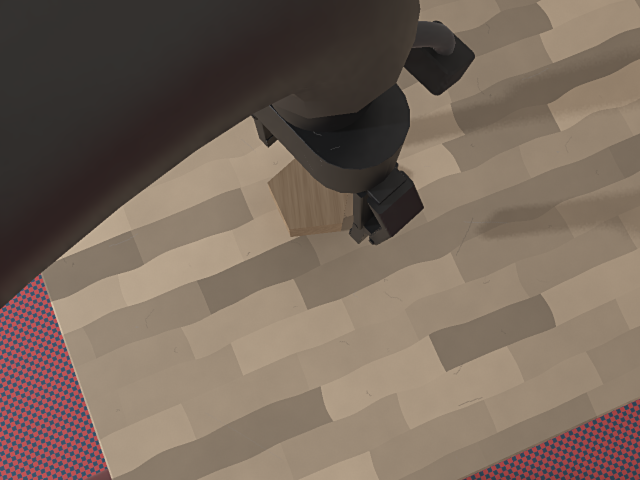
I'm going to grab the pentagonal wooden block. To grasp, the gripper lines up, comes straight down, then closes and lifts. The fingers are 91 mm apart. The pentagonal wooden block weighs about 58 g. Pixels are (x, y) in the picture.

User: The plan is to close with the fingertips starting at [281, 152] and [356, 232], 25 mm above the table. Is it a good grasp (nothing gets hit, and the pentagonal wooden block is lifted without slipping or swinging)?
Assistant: Yes.
